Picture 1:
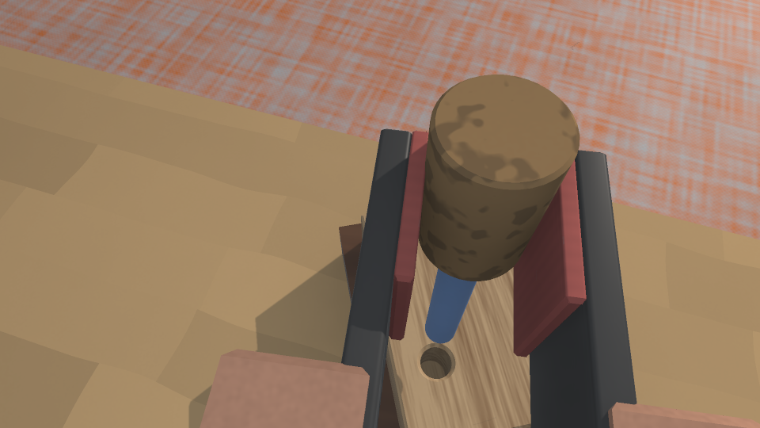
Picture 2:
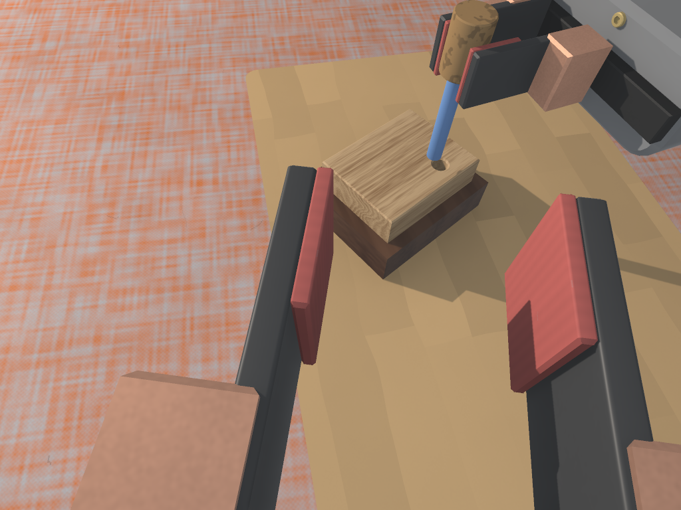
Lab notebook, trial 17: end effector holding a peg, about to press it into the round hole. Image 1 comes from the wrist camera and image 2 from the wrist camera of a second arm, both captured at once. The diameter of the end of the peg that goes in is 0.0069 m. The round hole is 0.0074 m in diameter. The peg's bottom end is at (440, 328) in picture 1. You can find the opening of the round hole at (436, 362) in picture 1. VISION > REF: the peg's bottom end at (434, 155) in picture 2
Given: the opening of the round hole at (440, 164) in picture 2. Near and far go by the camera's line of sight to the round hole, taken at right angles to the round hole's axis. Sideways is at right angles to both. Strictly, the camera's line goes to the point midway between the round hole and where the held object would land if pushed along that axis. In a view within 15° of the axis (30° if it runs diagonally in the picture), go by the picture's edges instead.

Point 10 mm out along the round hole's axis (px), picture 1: (441, 350)
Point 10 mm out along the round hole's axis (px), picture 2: (444, 149)
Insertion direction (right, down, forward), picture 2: [-0.03, 0.54, 0.84]
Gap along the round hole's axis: 8.3 mm
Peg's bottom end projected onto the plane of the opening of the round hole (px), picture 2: (430, 167)
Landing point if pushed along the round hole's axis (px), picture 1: (436, 338)
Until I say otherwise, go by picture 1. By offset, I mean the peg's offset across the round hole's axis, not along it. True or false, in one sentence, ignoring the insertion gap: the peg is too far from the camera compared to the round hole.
True, it is too far from the camera.
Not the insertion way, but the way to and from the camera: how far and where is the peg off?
5.1 mm too far from the camera
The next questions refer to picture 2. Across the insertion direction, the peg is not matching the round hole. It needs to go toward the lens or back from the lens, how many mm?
Back from the lens, 3.9 mm.
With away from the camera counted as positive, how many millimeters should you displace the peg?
3.9 mm
